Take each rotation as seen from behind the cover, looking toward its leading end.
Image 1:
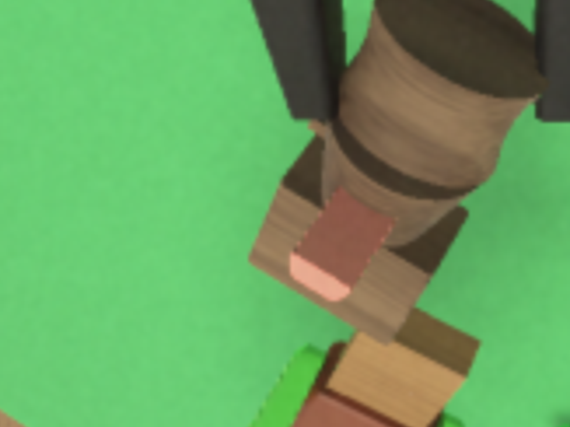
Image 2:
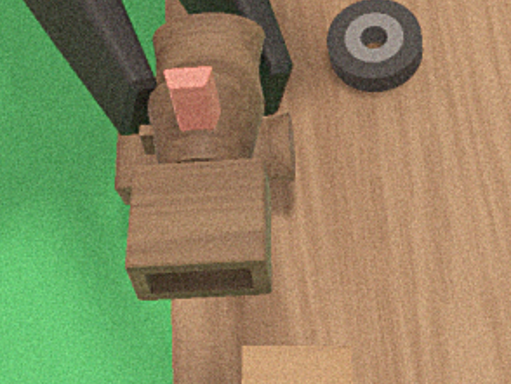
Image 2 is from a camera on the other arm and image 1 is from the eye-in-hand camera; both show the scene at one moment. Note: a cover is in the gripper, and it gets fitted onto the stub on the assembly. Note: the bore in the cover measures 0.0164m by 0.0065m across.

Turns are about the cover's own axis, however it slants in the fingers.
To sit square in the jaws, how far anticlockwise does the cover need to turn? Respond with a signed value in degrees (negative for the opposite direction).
23.2
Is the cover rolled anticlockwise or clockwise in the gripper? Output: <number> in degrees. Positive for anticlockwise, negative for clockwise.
-23.2
